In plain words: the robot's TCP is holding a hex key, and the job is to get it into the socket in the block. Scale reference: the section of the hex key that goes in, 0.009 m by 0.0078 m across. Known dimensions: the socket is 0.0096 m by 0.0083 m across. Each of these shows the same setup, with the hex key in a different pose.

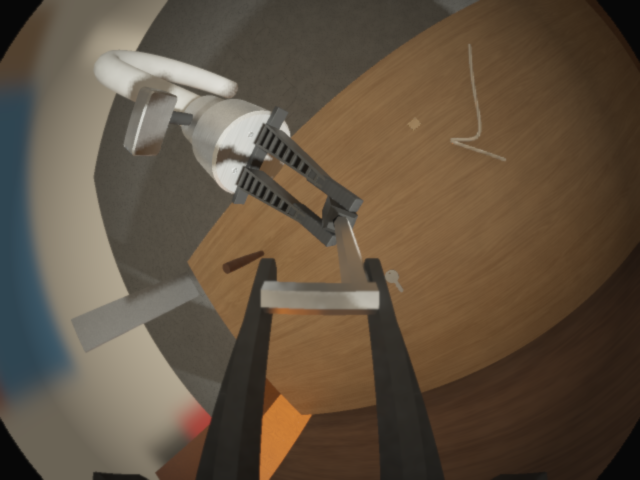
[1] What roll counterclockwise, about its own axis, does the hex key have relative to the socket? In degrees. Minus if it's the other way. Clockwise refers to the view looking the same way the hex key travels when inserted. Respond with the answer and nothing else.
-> 21
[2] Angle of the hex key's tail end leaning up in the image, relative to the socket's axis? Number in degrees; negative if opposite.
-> -2
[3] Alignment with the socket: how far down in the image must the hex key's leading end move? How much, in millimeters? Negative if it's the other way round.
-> 1.3
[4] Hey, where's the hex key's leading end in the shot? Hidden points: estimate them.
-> x=341, y=222

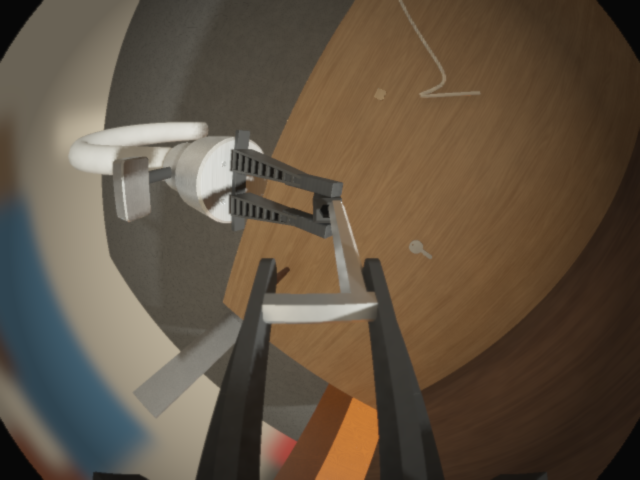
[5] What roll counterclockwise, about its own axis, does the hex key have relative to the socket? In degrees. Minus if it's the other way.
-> 0
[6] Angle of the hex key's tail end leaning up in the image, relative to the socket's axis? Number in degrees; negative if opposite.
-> -13
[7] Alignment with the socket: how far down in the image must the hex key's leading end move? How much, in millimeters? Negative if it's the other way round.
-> 4.4
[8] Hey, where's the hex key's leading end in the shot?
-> x=336, y=206
